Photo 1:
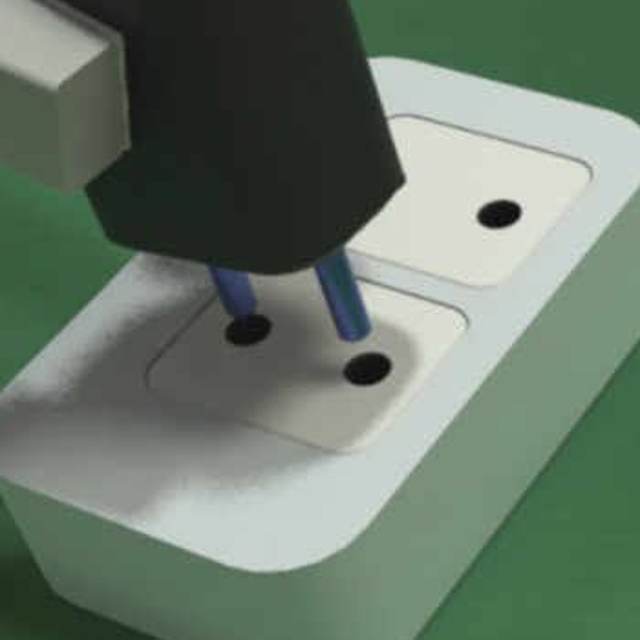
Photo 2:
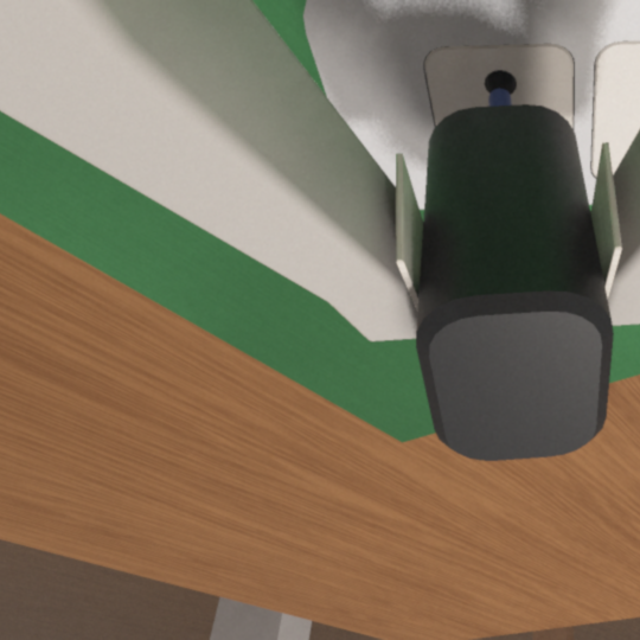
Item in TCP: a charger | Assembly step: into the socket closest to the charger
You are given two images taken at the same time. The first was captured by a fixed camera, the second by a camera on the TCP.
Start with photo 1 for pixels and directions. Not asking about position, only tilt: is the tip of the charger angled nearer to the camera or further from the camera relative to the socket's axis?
nearer

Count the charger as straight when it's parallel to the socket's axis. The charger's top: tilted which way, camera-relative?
Away from the camera.

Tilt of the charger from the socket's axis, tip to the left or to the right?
right

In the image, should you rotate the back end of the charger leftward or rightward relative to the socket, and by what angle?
Rightward, 3°
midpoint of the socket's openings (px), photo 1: [307, 349]
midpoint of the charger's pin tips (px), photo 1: [298, 322]
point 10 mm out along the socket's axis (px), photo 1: [288, 290]
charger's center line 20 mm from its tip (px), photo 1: [247, 186]
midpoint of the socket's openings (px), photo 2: [504, 122]
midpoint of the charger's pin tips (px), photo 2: [502, 140]
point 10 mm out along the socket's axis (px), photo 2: [503, 156]
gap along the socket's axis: 5.0 mm
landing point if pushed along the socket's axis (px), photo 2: [503, 124]
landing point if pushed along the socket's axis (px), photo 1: [308, 351]
